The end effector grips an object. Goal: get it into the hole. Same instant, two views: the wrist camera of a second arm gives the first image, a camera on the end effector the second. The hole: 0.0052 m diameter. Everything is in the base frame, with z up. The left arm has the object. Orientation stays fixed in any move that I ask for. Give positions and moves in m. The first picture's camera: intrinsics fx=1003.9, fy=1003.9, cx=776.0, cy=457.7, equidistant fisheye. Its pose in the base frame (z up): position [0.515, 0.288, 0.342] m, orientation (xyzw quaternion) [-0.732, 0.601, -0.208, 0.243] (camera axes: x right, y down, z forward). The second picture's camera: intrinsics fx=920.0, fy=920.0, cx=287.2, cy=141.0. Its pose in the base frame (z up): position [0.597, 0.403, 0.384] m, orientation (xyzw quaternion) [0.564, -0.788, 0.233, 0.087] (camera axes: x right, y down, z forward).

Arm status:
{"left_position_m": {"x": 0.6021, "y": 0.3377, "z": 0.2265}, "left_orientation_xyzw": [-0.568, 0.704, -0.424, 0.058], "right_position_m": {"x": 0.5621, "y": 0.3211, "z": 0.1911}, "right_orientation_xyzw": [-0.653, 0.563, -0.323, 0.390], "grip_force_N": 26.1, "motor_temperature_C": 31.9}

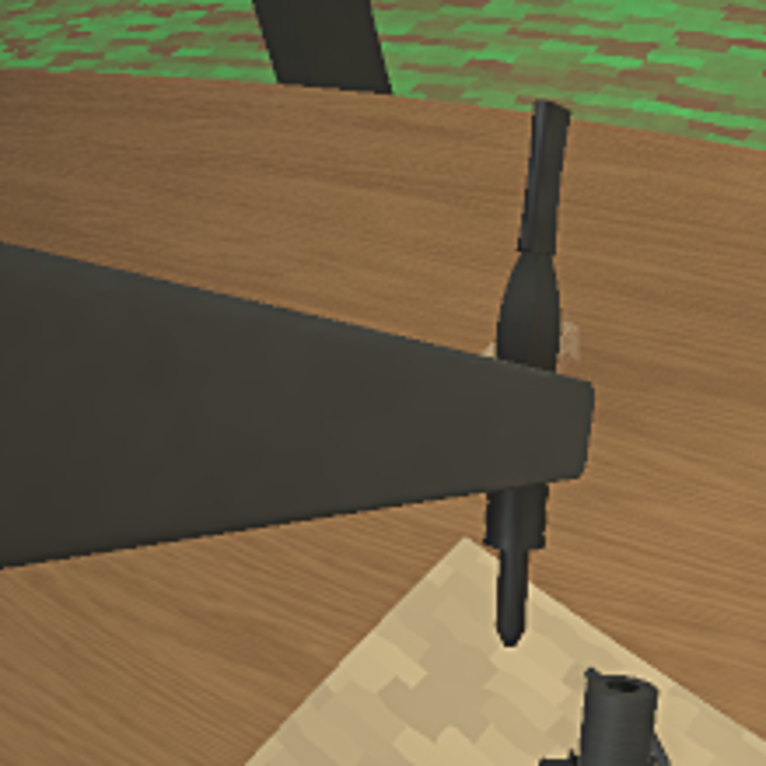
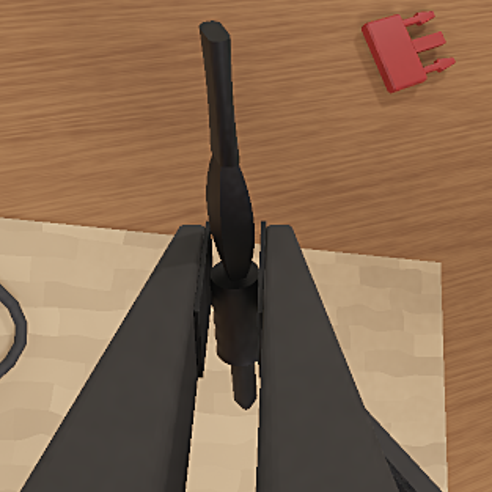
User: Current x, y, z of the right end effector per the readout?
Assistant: {"x": 0.5621, "y": 0.3211, "z": 0.1911}
